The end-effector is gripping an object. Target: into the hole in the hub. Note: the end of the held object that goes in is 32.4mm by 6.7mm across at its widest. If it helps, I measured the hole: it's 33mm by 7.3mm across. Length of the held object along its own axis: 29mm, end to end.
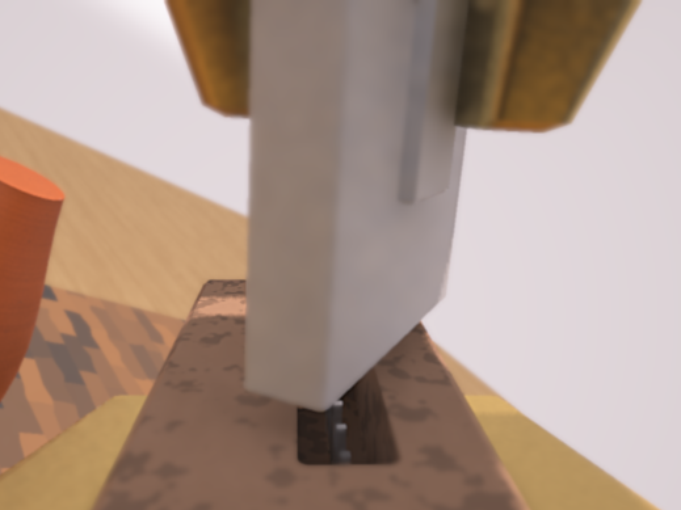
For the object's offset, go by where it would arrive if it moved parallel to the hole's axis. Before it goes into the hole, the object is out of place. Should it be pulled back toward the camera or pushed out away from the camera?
Pulled back
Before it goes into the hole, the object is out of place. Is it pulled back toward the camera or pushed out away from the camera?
Pushed out
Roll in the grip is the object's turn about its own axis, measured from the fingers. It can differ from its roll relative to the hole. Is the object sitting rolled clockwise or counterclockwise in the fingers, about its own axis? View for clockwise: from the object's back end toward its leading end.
clockwise
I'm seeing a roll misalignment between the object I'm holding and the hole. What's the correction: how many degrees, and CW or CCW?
28° CCW
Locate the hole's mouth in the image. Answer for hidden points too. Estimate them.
[335, 367]
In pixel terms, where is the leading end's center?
[366, 334]
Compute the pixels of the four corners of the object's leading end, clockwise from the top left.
[241, 391], [390, 287], [447, 297], [324, 415]
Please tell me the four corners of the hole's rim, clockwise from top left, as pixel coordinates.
[296, 311], [357, 311], [403, 465], [296, 466]
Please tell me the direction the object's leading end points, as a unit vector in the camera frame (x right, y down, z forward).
[-0.05, 0.94, 0.33]
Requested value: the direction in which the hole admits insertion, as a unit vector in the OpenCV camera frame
[0.00, 0.95, 0.33]
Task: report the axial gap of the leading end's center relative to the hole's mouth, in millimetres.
3.1 mm
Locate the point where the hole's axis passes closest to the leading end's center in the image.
[335, 336]
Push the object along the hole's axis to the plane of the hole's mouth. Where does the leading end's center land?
[365, 365]
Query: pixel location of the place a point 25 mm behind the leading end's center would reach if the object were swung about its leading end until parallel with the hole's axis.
[375, 41]
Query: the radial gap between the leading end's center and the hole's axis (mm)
2.9 mm
